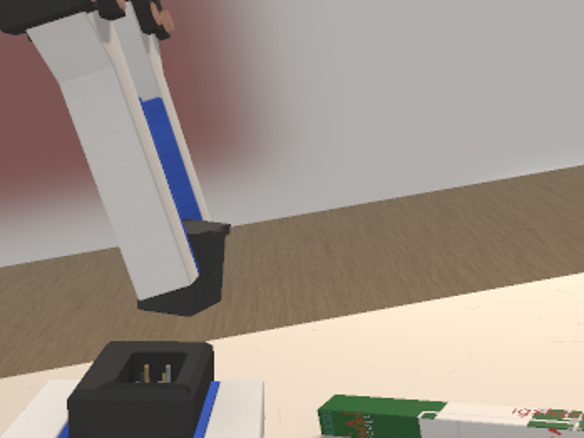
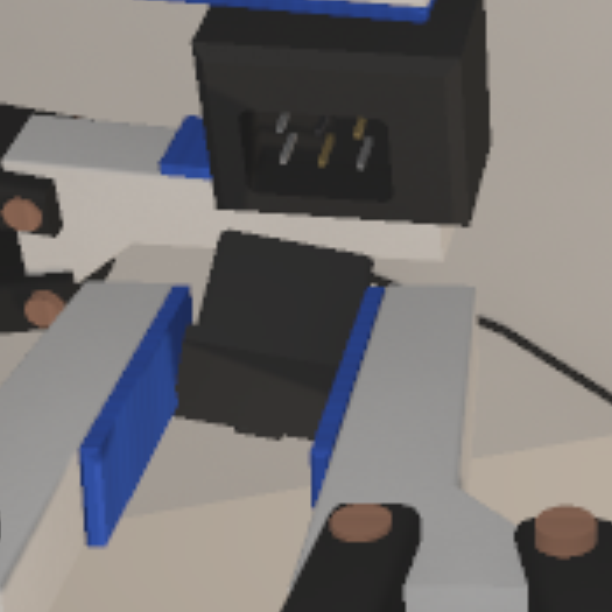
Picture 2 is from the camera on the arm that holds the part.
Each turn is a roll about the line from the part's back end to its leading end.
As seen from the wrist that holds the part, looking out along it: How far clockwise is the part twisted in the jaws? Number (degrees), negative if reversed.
14

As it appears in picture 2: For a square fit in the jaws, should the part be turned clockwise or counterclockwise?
Counterclockwise
